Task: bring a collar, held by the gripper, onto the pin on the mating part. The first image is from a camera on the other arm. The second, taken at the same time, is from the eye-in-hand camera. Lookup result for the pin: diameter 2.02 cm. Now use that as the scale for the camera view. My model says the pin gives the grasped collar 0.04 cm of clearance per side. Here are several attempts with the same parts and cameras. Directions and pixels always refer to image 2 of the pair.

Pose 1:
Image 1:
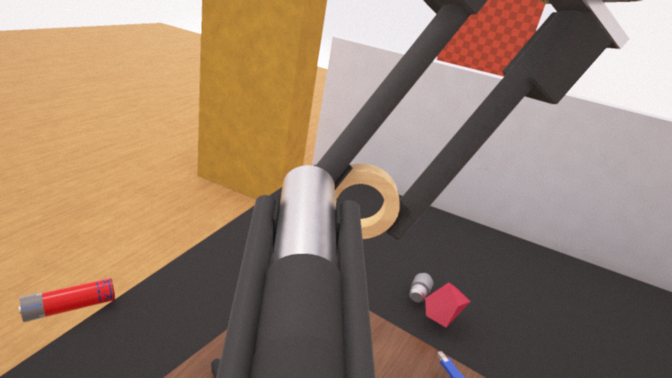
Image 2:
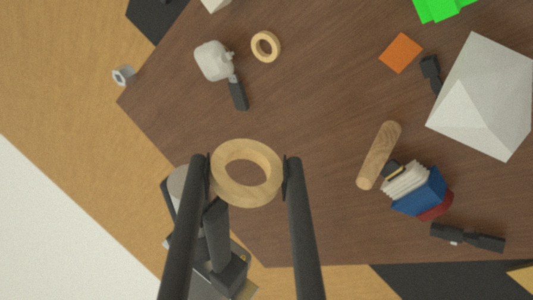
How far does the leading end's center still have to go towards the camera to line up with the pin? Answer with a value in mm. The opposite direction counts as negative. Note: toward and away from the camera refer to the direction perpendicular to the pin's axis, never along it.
-6
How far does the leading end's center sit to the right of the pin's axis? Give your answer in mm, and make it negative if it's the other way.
26
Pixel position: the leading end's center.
(244, 176)
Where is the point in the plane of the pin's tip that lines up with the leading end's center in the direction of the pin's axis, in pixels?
(244, 186)
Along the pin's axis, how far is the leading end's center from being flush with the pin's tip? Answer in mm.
9 mm

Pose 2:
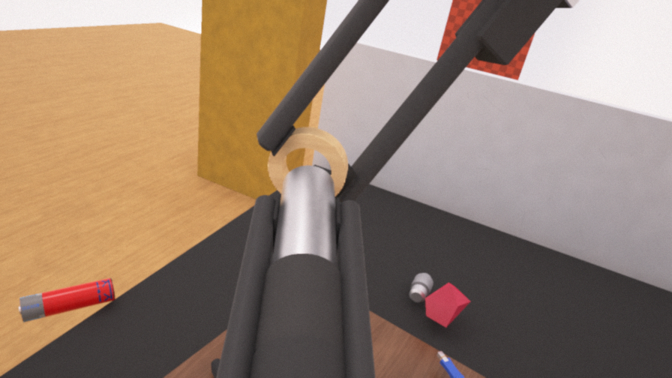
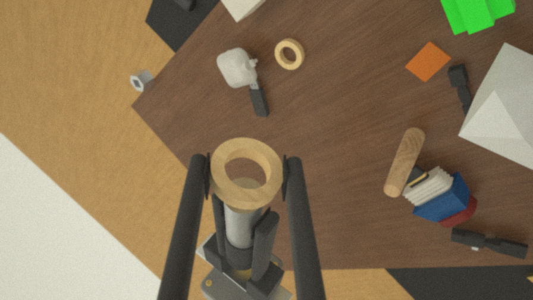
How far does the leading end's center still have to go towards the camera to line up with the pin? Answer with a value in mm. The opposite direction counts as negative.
2
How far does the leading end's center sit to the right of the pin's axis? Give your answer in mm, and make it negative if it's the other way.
0
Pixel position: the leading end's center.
(244, 176)
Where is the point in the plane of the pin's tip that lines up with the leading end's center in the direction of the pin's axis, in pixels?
(244, 191)
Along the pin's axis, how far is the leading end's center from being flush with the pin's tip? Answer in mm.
14 mm
